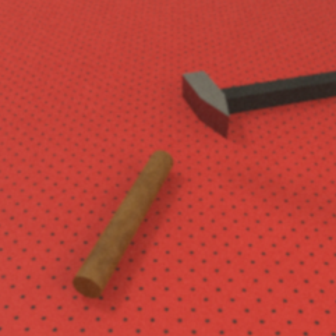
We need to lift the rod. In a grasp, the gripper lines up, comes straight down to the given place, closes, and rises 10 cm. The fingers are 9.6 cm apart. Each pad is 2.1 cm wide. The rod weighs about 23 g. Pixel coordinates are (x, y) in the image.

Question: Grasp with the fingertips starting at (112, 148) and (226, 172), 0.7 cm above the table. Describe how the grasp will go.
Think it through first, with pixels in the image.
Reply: Way in: clear.
The fingers overlap it by 1.2 cm from their tips.
Width at the pads: 1.8 cm
Once gripped, the pads press on it head-on.
Weight: about 23 g
Center of mass: (129, 215), 6.8 cm horizontally from the middle of where it's gripped
The pads can hold that.
Answer: It's held firmly, and lifts cleanly.
